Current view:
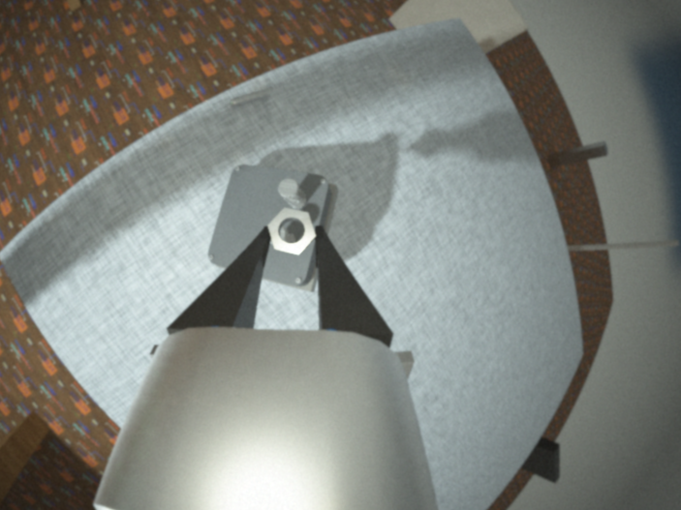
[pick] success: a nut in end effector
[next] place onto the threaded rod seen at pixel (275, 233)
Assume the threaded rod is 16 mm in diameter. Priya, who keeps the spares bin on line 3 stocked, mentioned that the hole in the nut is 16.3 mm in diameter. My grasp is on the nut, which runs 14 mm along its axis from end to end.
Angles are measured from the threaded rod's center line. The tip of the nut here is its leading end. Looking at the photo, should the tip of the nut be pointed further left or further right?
It should be pointed further right.

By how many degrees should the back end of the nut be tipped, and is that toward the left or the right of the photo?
11°, toward the left.

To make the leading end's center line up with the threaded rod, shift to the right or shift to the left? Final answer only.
Left

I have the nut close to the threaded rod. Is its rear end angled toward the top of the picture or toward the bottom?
Bottom

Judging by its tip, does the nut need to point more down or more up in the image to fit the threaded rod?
down

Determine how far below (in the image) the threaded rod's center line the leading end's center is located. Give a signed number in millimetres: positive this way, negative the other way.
5

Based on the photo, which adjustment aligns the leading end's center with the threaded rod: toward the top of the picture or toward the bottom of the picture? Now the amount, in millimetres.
5 mm up

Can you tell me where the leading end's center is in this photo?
(292, 233)

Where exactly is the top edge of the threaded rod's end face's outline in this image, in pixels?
(275, 224)

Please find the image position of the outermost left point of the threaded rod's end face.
(266, 234)

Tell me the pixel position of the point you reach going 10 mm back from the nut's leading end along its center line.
(291, 231)

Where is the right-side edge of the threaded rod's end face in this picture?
(284, 233)

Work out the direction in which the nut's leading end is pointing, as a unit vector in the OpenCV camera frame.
[0.00, 0.11, 0.99]

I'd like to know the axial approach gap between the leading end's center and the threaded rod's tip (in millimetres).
22

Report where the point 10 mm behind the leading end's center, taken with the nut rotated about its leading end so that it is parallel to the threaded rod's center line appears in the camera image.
(288, 229)

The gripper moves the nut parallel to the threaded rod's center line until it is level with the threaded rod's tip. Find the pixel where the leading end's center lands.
(300, 239)
